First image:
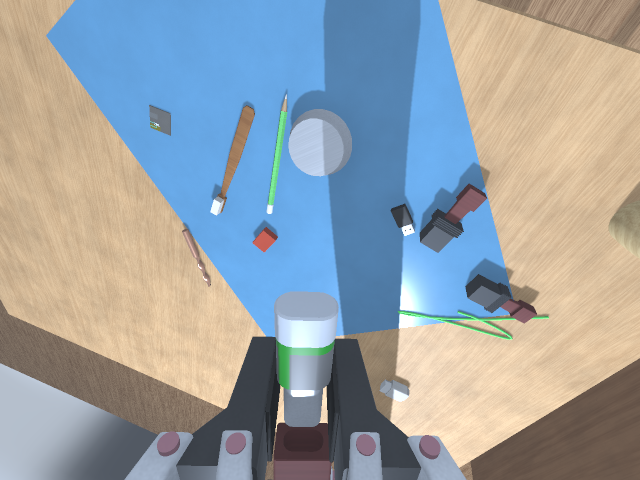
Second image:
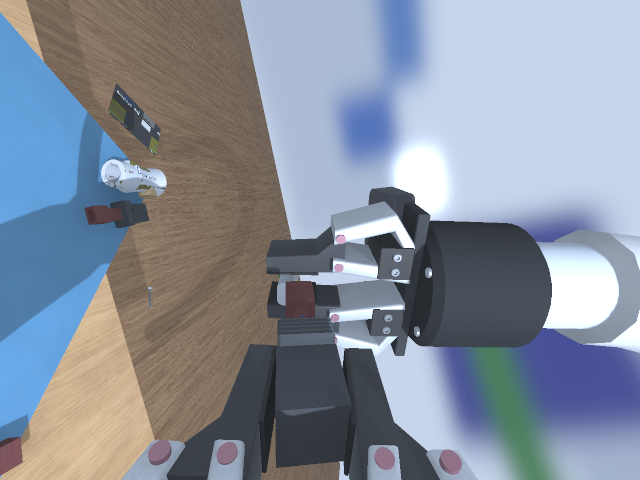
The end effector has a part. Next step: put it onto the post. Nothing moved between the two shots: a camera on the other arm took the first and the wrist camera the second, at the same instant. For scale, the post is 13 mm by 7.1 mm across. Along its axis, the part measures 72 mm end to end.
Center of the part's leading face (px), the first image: (303, 440)
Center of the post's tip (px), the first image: (302, 416)
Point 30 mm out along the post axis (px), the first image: (300, 460)
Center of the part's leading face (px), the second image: (298, 297)
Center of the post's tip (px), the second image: (284, 294)
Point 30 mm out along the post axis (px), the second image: (275, 333)
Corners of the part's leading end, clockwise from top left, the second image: (285, 281), (311, 280), (310, 312), (285, 313)
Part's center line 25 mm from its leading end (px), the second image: (301, 329)
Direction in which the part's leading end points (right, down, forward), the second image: [-0.12, -0.37, 0.92]
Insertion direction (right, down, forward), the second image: [0.00, -0.36, 0.93]
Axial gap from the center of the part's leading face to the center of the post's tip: 1 mm
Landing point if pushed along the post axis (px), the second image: (298, 296)
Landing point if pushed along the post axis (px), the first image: (303, 438)
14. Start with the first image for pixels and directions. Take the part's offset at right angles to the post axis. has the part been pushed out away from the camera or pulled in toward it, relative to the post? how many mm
pulled in toward the camera, 7 mm
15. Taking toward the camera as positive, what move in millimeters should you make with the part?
-7 mm
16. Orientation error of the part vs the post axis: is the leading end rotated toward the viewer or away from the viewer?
Away
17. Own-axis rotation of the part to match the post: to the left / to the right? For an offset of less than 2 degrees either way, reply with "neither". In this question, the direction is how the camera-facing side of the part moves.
neither
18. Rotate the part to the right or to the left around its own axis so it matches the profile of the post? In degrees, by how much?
0 degrees
